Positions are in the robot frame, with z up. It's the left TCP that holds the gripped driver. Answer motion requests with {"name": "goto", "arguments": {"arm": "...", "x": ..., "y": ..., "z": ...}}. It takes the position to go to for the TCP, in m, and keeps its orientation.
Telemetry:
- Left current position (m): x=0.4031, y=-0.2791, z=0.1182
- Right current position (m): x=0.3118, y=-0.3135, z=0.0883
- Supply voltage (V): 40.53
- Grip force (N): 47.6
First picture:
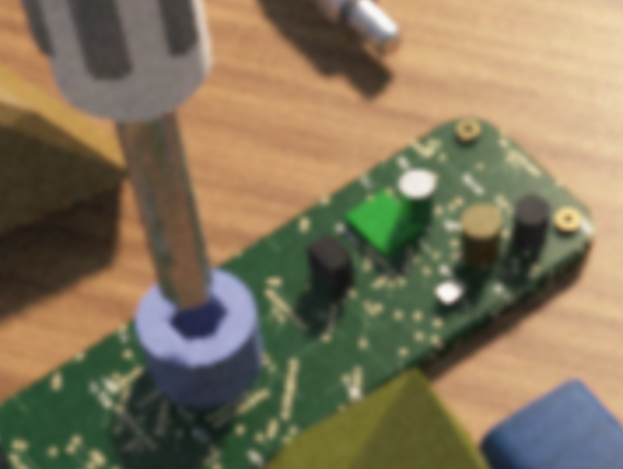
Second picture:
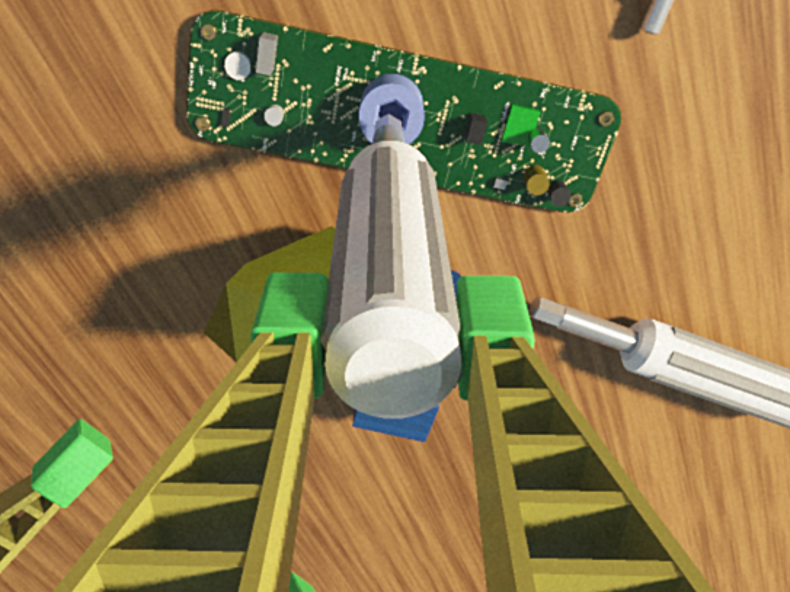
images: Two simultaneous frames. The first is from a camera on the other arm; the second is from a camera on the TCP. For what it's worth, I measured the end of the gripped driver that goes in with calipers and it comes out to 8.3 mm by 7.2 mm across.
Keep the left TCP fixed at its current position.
{"name": "goto", "arguments": {"arm": "left", "x": 0.4031, "y": -0.2791, "z": 0.1182}}
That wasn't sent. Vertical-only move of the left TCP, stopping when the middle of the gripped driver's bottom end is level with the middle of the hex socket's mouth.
{"name": "goto", "arguments": {"arm": "left", "x": 0.4031, "y": -0.2791, "z": 0.1108}}
